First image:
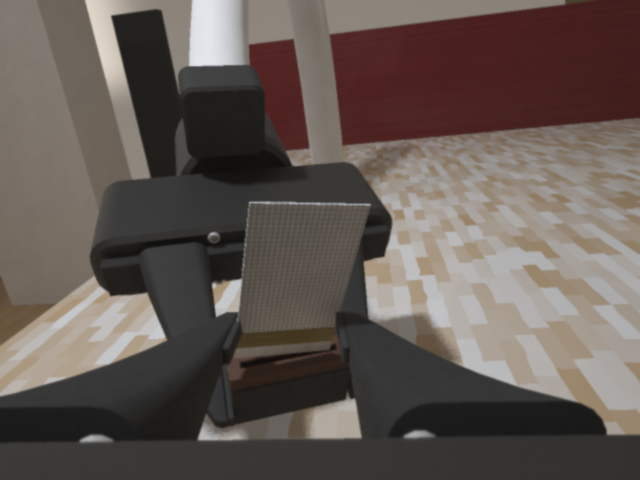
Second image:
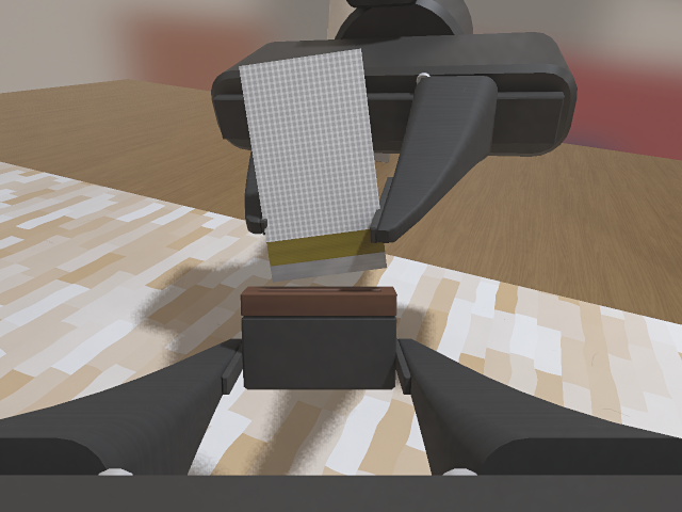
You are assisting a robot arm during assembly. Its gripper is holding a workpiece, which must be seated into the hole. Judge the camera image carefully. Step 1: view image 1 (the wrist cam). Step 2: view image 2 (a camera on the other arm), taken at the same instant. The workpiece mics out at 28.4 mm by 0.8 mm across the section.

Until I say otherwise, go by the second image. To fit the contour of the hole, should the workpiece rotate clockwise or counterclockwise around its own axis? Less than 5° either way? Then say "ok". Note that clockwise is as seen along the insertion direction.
ok

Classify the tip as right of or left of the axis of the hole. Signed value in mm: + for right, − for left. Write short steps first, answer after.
Tip at (329, 274), hole at (319, 290)
Gap along the axis ≈ 3.7 mm
Pushed straight in, it lands at (329, 289)
Its miss has a component of 10.1 px right
Scale that way ≈ 4.06 px/mm
Offset = 10.1 / 4.06 = 2.5 mm
Answer: +2.5

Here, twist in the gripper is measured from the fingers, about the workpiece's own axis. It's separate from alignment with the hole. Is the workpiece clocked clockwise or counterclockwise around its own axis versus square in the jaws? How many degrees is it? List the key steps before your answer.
Across its tip, its midline runs from (274, 281) to (385, 267)
Square in the fingers, that would run from (278, 278) to (384, 270)
So it's rolled about 14° counterclockwise
Answer: 14° counterclockwise

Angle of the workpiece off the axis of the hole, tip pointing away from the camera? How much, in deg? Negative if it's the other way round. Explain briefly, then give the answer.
Tip at (329, 274)
50 mm back along its center line: (300, 63)
If it were straight, that would be at (328, 61)
The difference has a component of 0.4 px away from the camera
At about 1.13 px/mm, that's 0.4 / 1.13 = 0.4 mm
Its tail end leans asin(0.4 / 50) = 0° that way
Answer: 0

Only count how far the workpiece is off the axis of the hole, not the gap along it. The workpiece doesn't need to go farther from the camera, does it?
No, it doesn't.

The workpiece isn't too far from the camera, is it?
Yes, it is.

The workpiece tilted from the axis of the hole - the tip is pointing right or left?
right

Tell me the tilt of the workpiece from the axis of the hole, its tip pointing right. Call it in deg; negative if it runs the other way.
+7
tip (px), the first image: (283, 352)
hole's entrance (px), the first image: (290, 355)
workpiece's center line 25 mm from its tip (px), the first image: (295, 289)
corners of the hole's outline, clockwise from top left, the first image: (240, 362), (336, 343), (338, 349), (241, 367)
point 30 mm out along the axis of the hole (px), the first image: (291, 282)
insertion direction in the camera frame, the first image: [-0.05, 0.80, 0.60]
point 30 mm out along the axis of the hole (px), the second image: (318, 165)
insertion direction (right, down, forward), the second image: [0.00, 0.99, 0.15]
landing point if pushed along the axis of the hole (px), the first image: (283, 360)

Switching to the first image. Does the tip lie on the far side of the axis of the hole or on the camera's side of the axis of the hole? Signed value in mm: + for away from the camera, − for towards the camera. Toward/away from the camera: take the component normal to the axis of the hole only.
-1.9

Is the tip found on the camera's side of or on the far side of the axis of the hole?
camera's side
